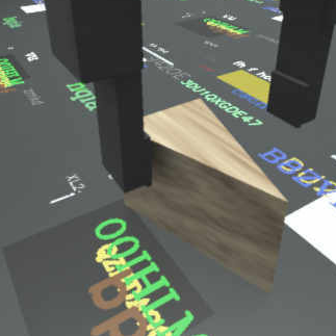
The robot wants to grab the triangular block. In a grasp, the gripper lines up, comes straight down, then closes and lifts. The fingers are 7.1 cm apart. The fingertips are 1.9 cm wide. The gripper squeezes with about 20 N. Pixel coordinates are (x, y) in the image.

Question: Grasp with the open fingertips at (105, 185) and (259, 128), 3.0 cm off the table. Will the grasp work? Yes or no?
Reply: Yes
